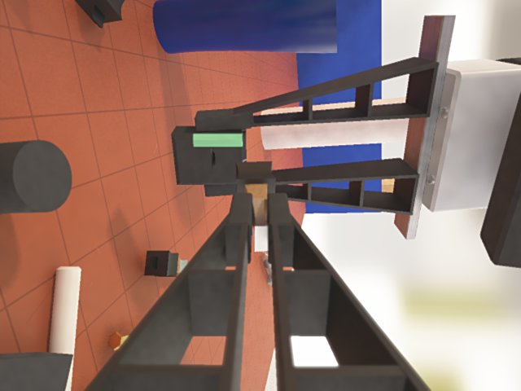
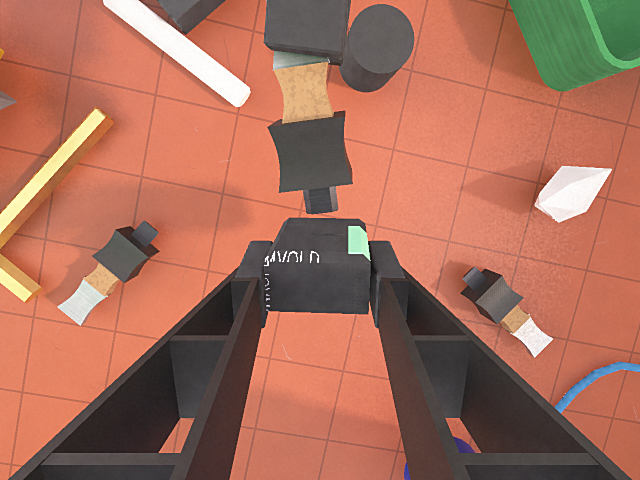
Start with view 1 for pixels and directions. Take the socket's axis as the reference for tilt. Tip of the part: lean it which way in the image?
Right

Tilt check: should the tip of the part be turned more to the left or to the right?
right

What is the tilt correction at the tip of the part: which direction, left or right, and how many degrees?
Right, 3°

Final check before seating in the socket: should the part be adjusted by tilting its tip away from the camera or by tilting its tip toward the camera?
It should be adjusted by tilting its tip 7° away from the camera.

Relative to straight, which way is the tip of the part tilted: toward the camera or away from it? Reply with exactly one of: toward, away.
toward

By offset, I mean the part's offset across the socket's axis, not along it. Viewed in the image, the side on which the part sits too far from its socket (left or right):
Right

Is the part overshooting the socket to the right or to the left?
right
